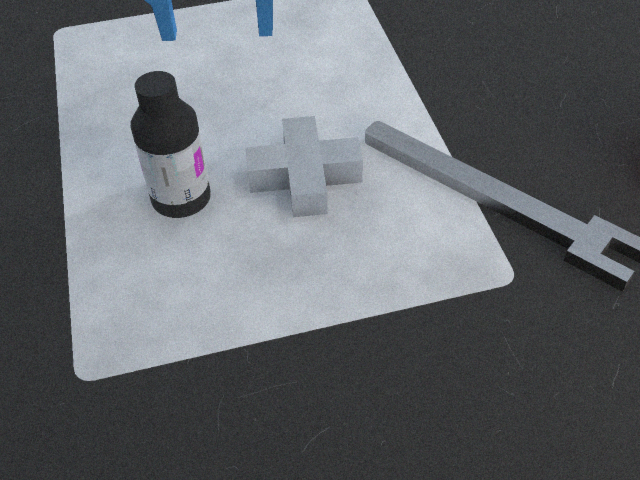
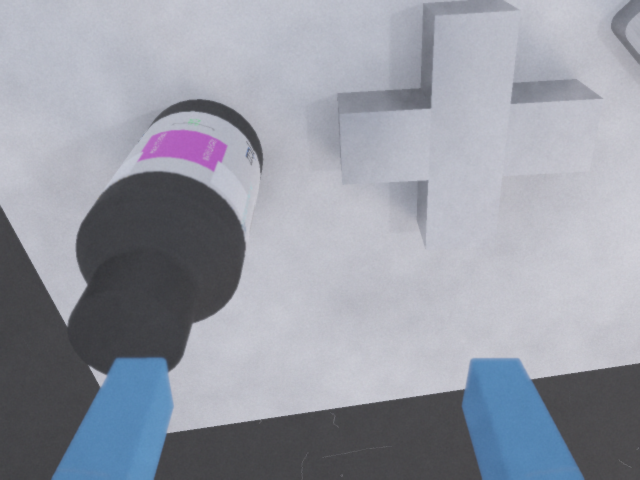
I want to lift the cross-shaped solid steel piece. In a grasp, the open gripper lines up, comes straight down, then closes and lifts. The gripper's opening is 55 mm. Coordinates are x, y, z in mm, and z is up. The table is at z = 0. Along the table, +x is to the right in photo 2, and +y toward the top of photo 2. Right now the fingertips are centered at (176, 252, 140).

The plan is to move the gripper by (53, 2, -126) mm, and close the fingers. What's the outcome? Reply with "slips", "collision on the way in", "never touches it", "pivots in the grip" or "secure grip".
collision on the way in
